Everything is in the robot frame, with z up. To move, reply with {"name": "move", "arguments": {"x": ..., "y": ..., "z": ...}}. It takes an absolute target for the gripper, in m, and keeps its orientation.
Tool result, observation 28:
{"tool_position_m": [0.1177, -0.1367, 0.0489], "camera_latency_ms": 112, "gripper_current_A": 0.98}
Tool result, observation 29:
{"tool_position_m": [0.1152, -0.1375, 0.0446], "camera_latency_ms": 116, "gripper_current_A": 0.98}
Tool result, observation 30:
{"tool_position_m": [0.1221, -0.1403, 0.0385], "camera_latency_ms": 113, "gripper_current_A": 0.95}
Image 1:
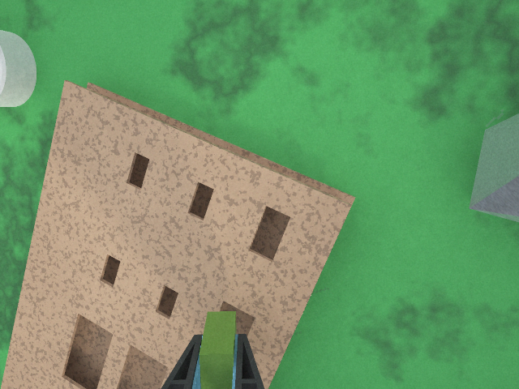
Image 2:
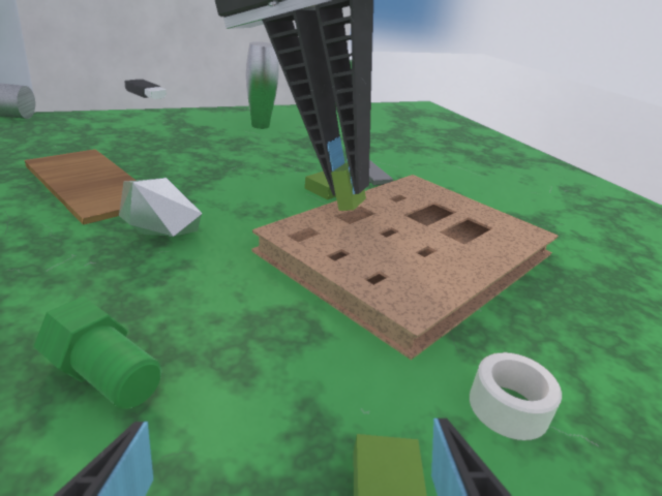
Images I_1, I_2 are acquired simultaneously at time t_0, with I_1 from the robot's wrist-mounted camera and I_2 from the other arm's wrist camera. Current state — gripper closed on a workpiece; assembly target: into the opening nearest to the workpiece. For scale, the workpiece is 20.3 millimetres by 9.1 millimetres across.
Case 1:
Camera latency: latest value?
113 ms

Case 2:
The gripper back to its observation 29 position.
{"name": "move", "arguments": {"x": 0.1152, "y": -0.1375, "z": 0.0446}}
